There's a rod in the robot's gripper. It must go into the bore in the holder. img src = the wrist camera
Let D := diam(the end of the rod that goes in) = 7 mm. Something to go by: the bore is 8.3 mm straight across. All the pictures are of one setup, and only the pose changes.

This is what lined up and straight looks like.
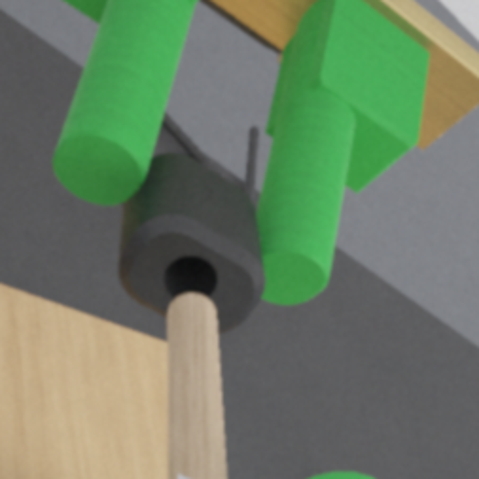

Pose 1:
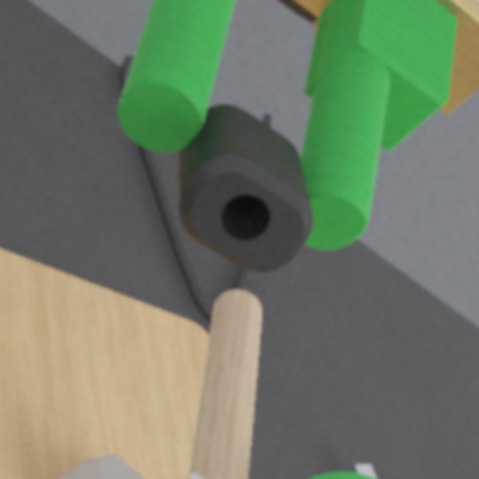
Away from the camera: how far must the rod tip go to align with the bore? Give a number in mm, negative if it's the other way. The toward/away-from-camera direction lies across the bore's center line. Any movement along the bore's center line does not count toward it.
0
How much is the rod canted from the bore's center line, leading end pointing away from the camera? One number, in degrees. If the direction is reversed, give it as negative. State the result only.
0
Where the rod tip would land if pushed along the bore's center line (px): [228, 220]

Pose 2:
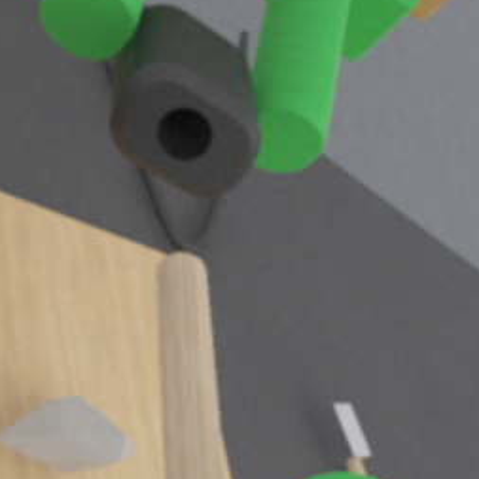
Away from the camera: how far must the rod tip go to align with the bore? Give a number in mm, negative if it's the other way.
-8
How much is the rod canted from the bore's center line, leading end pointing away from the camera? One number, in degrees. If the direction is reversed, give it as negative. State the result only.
-6
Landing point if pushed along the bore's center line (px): [177, 186]

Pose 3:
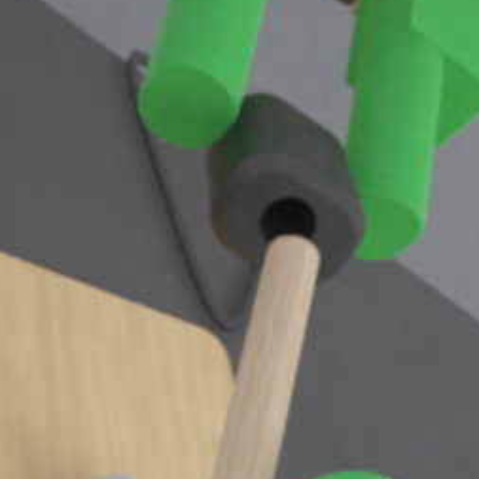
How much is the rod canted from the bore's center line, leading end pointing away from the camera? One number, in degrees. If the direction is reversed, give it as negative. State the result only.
-12
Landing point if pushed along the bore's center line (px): [287, 224]

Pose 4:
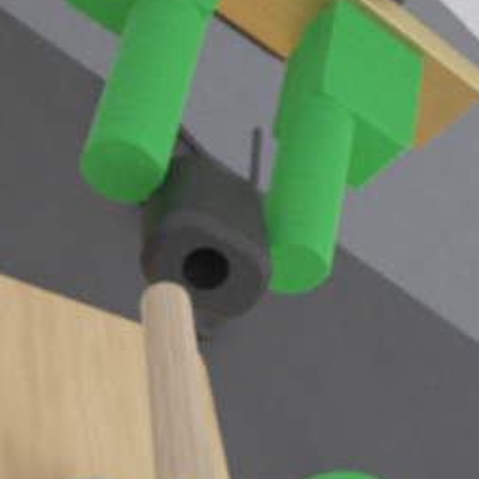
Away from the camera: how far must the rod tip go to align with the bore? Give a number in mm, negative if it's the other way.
+9
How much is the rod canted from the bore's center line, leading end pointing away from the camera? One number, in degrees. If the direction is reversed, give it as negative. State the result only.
-3
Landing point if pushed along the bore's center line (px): [165, 221]

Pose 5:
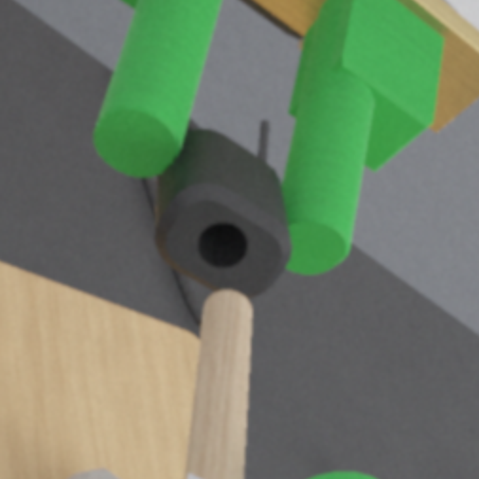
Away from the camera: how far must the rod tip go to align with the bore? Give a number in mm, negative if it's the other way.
+2
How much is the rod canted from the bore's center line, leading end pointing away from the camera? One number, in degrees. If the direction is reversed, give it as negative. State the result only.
0
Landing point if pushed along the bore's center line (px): [222, 236]

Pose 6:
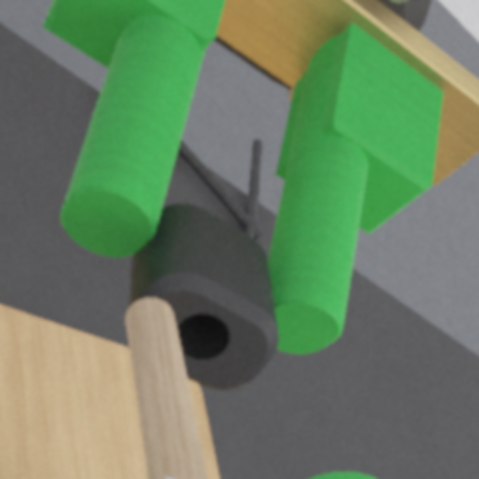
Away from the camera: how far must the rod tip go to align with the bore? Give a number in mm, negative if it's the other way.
+3
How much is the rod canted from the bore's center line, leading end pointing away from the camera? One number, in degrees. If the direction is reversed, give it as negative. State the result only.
+1
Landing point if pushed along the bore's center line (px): [149, 316]

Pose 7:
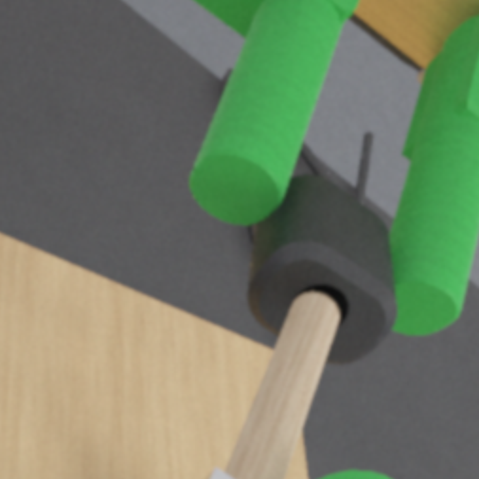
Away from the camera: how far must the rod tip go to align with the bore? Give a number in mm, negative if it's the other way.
+1
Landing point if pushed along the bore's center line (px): [315, 300]
